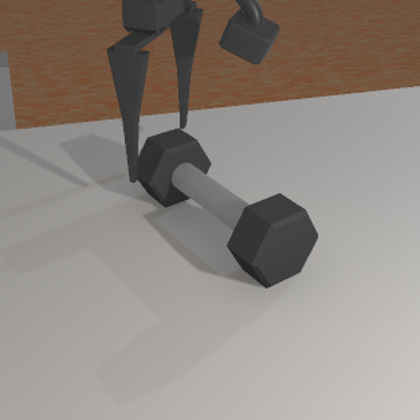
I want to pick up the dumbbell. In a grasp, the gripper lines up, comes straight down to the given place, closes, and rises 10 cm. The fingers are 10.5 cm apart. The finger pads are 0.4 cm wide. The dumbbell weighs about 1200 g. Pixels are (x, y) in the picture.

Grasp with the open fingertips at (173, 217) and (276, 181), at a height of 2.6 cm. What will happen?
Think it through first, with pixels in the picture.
Way in: clear.
The fingers overlap it by 1.5 cm from their tips.
Width at the pads: 2.3 cm
Once gripped, the pads press on it head-on.
Weight: about 1200 g
Center of mass: (218, 200), 0.3 cm horizontally from the middle of where it's gripped
The pads can hold that.
Answer: It's held firmly, and lifts cleanly.
